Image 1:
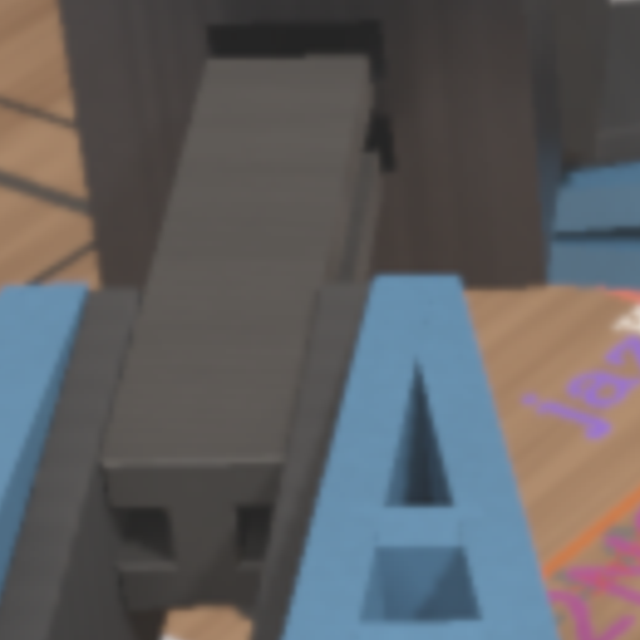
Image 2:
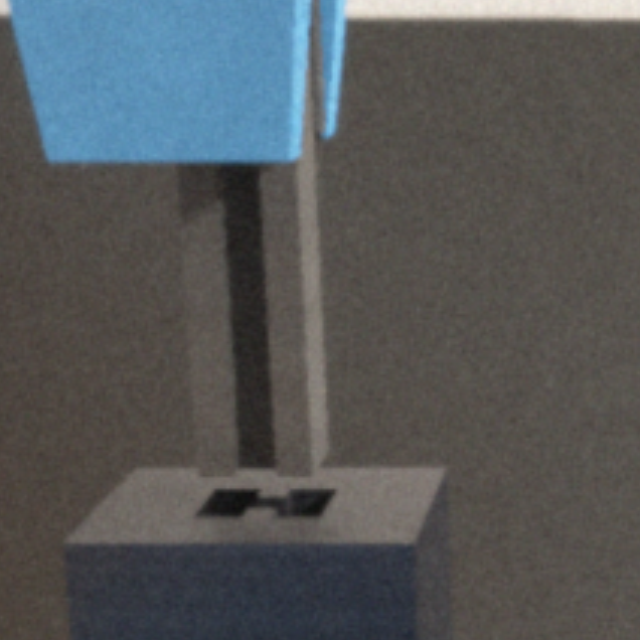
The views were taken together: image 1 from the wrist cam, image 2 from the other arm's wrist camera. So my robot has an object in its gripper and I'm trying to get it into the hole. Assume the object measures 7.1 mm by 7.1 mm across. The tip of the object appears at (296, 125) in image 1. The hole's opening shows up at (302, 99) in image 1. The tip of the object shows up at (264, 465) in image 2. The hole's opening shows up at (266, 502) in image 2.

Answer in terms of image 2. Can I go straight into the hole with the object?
Yes. It's lined up and straight, so push it straight in.
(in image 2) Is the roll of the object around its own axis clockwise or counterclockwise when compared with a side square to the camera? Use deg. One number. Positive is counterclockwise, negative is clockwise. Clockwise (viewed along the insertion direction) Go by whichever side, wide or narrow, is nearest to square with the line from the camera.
-10
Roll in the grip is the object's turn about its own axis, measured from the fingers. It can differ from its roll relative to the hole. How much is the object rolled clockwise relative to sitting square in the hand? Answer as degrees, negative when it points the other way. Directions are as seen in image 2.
0
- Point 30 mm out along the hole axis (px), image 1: (217, 476)
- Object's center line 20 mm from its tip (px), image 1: (241, 370)
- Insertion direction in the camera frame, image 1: [-0.01, -0.55, 0.83]
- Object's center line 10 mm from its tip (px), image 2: (255, 305)
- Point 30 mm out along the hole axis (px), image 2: (238, 8)
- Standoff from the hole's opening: 2.4 mm
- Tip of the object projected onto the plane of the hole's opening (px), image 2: (266, 502)
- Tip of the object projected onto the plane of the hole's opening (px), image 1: (302, 99)
